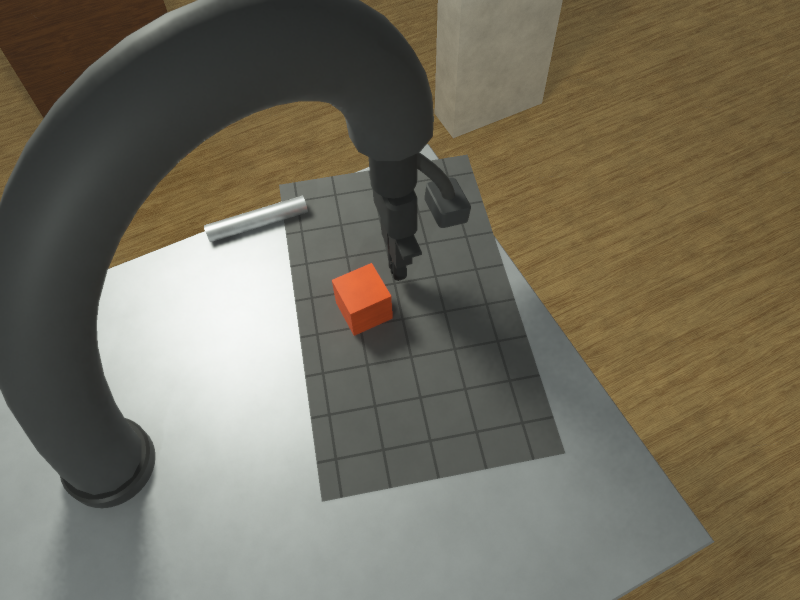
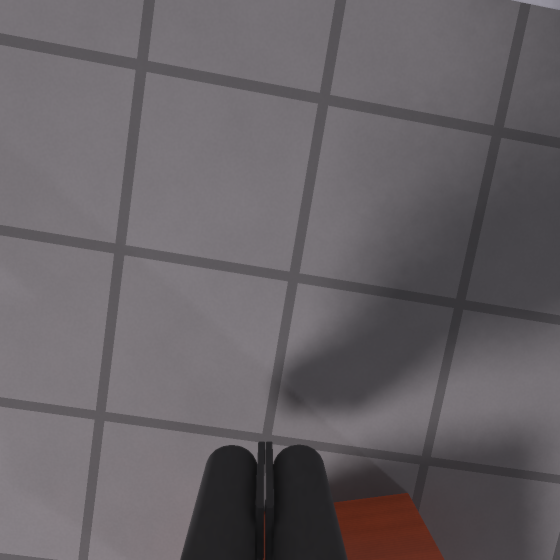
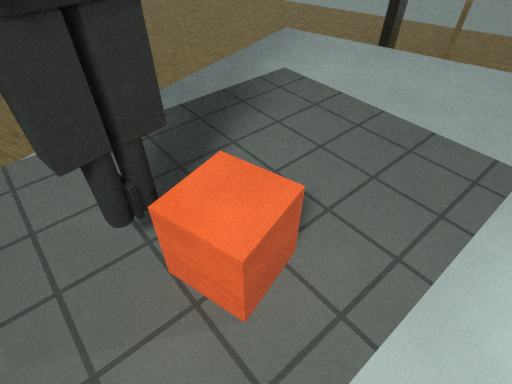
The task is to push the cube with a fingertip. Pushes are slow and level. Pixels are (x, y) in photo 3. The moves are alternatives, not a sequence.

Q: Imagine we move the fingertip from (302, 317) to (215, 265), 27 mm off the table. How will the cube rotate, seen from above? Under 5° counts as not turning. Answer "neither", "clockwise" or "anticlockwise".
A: clockwise

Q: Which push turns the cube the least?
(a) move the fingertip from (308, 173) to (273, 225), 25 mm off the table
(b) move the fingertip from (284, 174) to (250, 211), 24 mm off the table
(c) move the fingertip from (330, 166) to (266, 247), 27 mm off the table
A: (b)

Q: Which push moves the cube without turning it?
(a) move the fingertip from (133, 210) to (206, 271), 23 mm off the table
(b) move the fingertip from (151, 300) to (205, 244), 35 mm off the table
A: (b)
